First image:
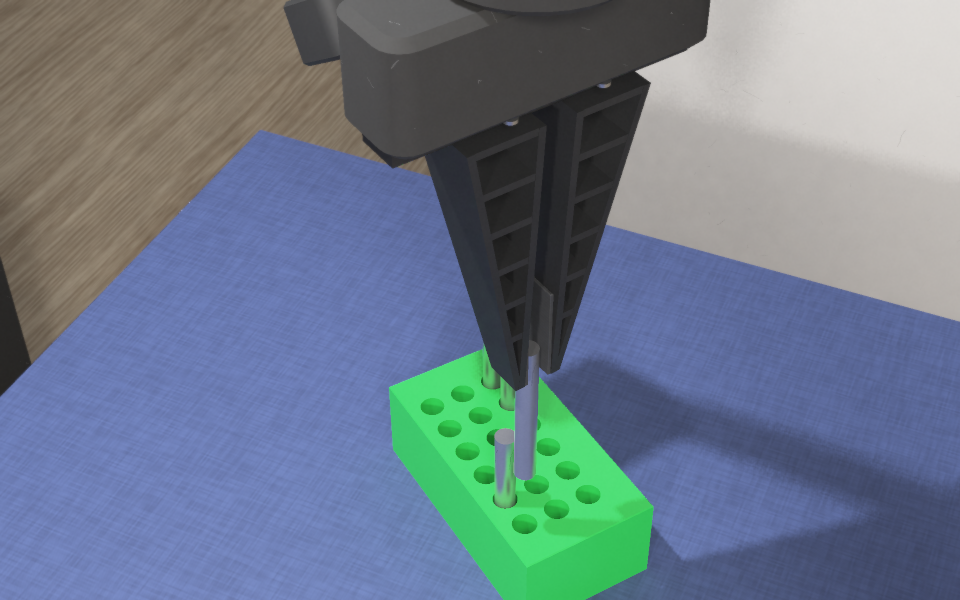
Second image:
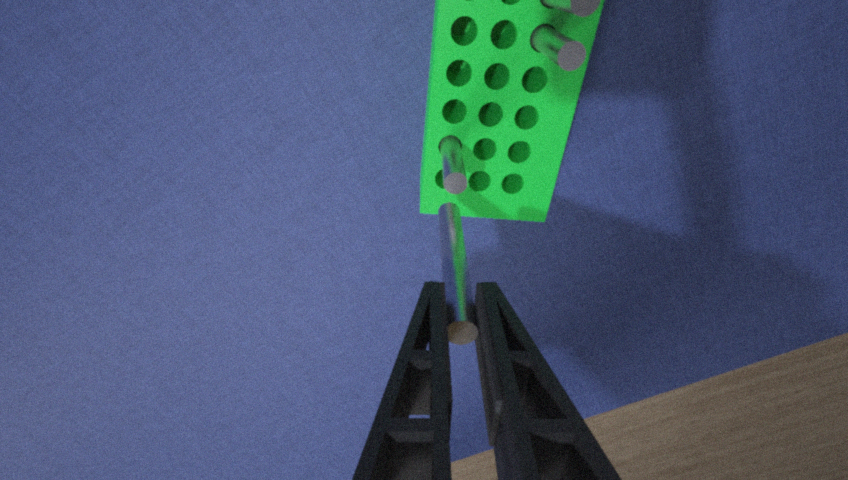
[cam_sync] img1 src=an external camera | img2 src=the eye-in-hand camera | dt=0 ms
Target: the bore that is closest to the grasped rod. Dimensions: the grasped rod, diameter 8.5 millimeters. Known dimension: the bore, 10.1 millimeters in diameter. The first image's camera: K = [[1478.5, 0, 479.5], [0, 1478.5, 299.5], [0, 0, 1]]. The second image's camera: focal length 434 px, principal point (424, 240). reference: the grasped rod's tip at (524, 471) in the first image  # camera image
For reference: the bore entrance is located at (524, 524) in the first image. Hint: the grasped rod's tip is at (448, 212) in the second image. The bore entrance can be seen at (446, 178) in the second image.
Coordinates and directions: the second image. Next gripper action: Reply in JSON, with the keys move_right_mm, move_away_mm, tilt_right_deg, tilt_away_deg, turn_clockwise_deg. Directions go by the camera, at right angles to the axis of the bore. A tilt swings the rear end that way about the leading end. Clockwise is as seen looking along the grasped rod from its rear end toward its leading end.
{"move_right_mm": 0.4, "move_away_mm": 0.2, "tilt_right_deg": 0, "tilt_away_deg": 0, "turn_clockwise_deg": 0}
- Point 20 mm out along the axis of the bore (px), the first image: (525, 490)
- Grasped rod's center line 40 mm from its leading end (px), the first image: (526, 397)
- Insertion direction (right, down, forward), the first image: [0.00, 0.75, 0.67]
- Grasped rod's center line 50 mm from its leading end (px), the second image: (457, 296)
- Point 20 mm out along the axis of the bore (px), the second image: (448, 199)
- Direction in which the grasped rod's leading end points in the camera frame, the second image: [0.00, -0.54, 0.84]
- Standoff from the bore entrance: 30.7 mm
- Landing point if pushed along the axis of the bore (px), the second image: (445, 178)
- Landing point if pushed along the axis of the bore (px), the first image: (523, 524)
